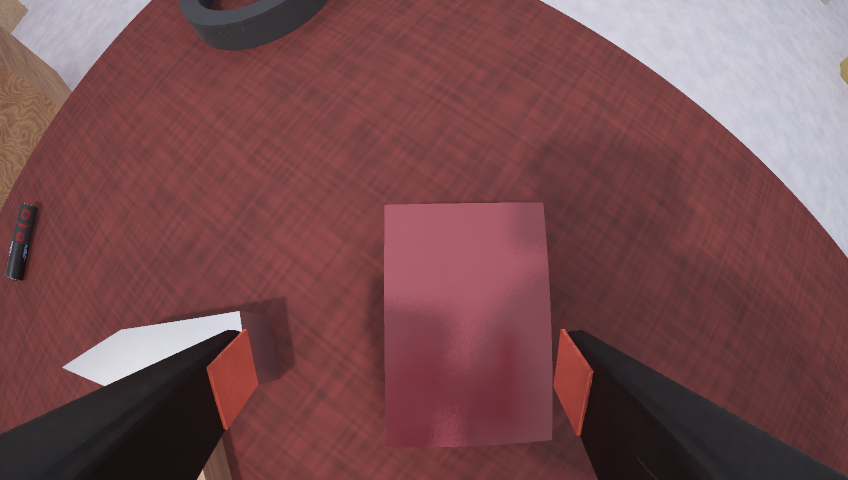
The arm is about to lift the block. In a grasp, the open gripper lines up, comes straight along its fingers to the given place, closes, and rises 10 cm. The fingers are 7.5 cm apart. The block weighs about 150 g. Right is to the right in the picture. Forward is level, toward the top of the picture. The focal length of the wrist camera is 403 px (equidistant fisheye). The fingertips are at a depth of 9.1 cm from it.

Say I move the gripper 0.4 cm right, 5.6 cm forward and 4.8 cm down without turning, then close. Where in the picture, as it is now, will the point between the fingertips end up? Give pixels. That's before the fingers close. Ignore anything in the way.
[424, 198]

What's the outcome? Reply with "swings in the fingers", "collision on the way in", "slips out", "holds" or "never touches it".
collision on the way in
